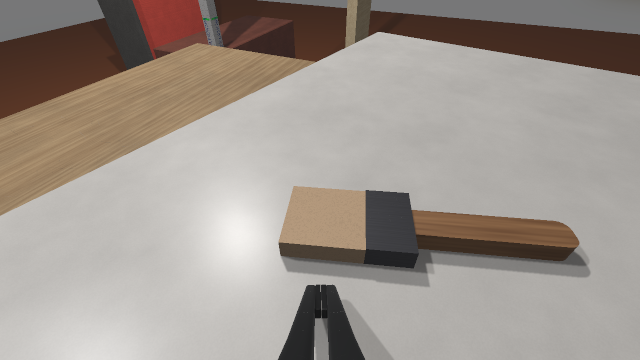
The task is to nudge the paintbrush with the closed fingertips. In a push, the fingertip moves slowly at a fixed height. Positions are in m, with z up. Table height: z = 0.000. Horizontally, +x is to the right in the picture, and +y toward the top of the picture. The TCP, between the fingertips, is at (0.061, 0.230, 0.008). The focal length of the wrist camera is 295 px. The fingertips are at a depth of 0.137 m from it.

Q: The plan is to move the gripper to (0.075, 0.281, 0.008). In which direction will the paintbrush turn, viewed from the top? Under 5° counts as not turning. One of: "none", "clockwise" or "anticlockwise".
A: clockwise

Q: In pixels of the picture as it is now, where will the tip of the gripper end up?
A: (343, 208)

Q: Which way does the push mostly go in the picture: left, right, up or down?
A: up

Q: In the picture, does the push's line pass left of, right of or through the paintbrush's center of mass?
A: Left of it

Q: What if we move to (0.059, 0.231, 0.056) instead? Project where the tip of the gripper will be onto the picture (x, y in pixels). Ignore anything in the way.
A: (314, 217)
